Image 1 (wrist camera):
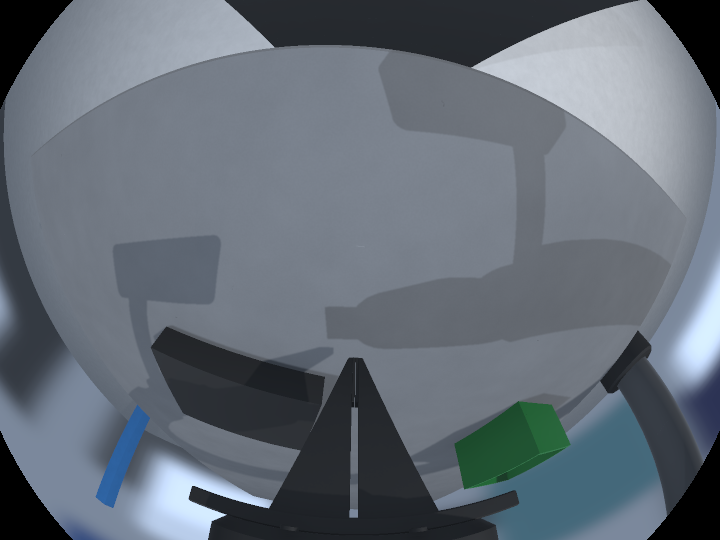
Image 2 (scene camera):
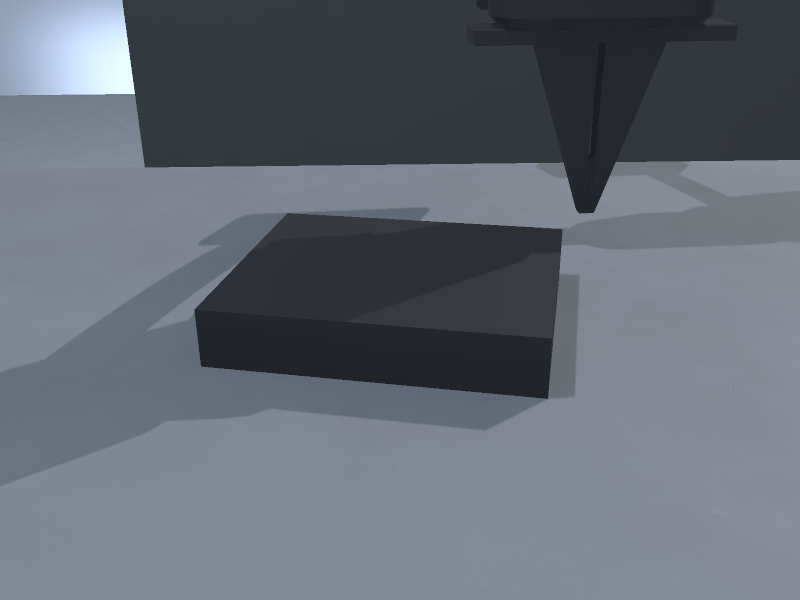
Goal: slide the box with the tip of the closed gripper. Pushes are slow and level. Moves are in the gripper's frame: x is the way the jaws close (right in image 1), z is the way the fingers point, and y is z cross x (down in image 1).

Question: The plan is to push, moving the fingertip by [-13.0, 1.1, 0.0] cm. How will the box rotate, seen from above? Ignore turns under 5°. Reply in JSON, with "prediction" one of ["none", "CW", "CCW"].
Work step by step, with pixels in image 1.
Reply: The push goes from [355, 360] to [154, 347].
In image 1, it goes mostly left.
The center of mass is at [238, 402]. Projected to the push's height, it's at [236, 407].
The push's line passes above the center of mass.
Pushing left, above the center of mass, turns it counterclockwise.
Answer: {"prediction": "CCW"}

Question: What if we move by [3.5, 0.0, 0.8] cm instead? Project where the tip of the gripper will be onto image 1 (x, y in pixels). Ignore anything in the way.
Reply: [425, 348]

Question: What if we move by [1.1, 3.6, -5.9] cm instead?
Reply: [378, 499]
